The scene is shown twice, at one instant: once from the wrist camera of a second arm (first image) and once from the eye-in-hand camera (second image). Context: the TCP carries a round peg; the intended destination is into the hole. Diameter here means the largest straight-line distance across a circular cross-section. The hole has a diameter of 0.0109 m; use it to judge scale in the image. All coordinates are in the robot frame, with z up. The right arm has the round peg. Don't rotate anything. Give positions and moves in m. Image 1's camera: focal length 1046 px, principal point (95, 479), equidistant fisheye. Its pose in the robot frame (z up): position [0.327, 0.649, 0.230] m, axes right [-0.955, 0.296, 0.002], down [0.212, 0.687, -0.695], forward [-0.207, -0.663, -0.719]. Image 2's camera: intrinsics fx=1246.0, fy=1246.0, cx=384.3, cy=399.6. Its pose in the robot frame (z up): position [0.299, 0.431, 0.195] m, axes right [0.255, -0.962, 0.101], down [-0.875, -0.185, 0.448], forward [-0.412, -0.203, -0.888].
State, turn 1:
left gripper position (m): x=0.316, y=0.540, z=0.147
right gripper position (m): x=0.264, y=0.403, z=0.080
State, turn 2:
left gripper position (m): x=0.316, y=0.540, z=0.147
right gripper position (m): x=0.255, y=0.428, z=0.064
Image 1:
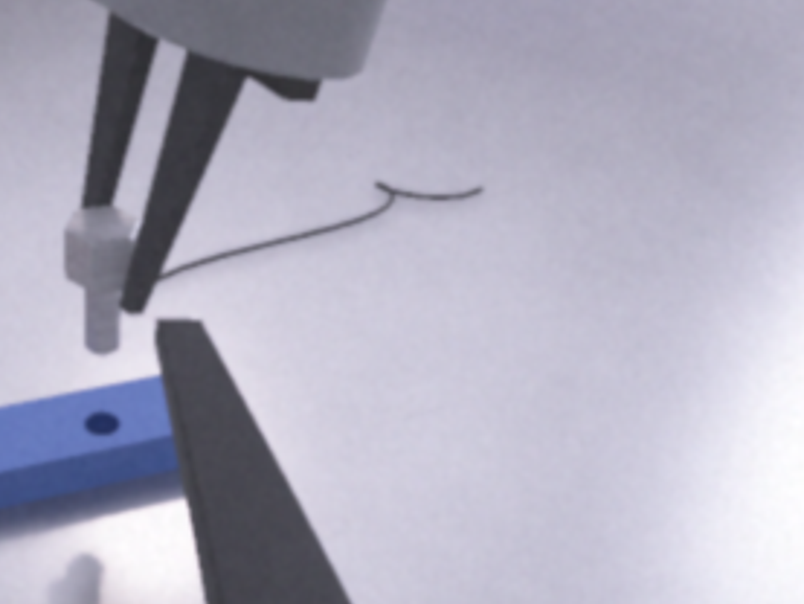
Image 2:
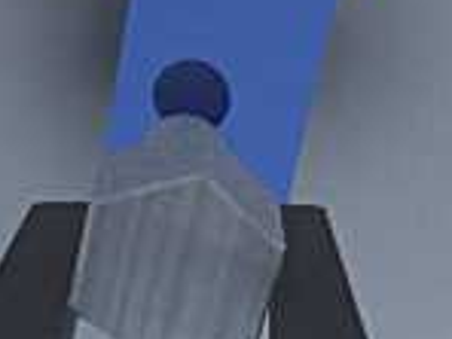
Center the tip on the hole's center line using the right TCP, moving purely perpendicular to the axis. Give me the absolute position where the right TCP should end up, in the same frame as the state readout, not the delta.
x=0.255, y=0.428, z=0.064
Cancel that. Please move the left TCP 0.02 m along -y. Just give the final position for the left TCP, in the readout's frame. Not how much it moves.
x=0.316, y=0.520, z=0.147
